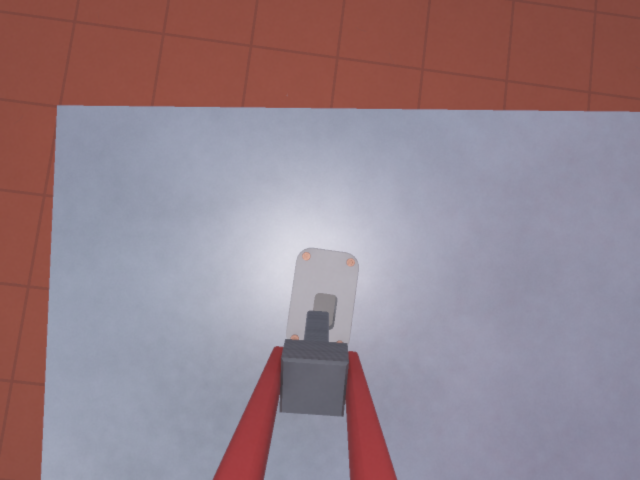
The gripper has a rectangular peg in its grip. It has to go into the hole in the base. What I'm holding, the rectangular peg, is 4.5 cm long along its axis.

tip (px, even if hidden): (317, 326)
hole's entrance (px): (324, 311)
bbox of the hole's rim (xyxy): [310, 292, 338, 330]
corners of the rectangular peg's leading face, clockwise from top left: (308, 311), (327, 312), (325, 341), (306, 340)
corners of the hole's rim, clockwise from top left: (315, 292), (338, 295), (333, 330), (310, 327)

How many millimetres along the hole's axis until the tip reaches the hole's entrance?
Hard to tell from nearly end-on: roughly 22 to 45 mm. A look from the side would help.
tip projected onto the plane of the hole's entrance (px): (315, 317)
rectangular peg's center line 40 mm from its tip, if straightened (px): (320, 342)
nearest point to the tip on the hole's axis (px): (327, 319)

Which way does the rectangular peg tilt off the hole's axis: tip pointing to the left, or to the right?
right

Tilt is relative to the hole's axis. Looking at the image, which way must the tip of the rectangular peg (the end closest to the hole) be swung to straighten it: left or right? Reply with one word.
left

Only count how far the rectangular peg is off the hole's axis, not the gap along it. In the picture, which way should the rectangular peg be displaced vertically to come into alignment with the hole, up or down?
Up

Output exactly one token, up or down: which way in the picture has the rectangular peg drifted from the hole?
down

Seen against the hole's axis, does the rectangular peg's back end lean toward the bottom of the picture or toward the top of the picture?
down

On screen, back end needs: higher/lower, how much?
Higher, 22°

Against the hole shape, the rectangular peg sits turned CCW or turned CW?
CCW

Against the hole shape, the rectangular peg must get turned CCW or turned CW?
CW
